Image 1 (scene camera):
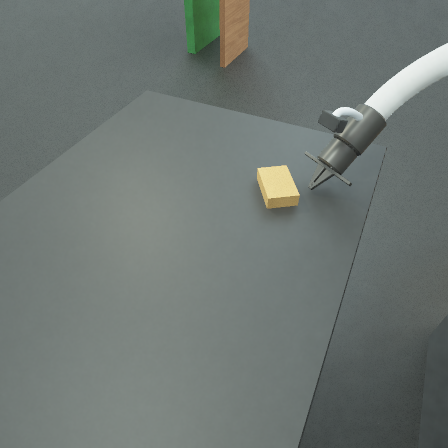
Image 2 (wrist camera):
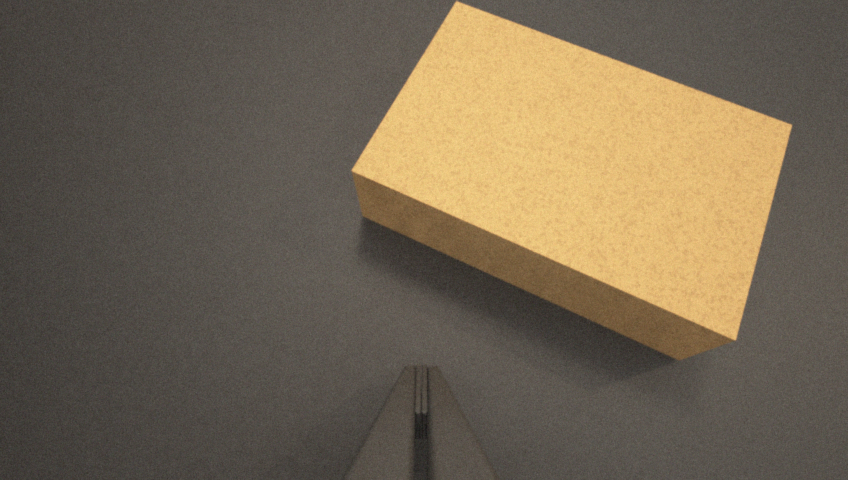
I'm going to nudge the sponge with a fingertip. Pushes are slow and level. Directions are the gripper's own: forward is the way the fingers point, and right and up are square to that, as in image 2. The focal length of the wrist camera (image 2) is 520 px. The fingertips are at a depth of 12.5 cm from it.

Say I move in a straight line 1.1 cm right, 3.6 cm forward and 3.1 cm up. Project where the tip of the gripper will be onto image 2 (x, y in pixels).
(463, 199)

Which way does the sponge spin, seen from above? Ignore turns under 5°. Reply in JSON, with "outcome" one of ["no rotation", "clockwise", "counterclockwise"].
{"outcome": "clockwise"}
